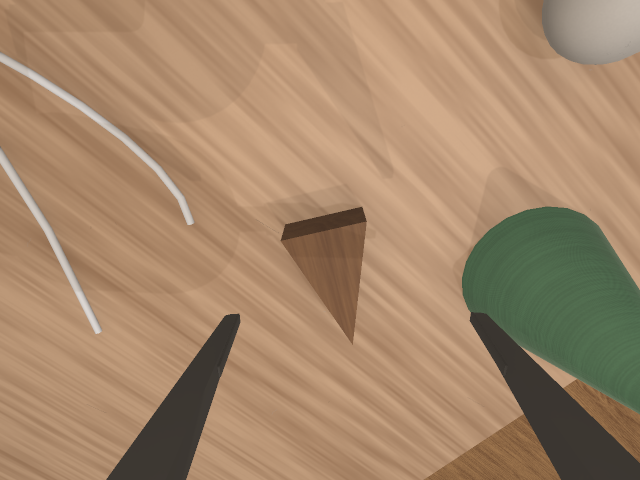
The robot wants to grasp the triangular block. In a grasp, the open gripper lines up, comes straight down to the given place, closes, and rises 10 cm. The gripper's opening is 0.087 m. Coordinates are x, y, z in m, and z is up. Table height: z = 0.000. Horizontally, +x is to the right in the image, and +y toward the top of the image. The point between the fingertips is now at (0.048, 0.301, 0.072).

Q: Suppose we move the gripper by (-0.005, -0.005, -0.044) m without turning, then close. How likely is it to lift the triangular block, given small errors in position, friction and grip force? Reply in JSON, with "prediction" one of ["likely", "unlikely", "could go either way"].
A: {"prediction": "unlikely"}

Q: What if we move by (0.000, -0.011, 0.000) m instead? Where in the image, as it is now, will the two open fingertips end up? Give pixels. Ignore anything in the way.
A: (242, 340) and (466, 339)

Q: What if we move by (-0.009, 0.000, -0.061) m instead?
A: (247, 252) and (412, 251)

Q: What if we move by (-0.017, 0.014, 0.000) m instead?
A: (190, 285) and (428, 283)

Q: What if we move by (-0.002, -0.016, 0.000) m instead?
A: (238, 352) and (459, 351)

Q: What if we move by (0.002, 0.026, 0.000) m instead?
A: (240, 254) and (487, 252)

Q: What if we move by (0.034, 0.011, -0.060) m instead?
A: (329, 234) and (500, 232)

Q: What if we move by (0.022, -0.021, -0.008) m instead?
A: (299, 349) and (508, 347)
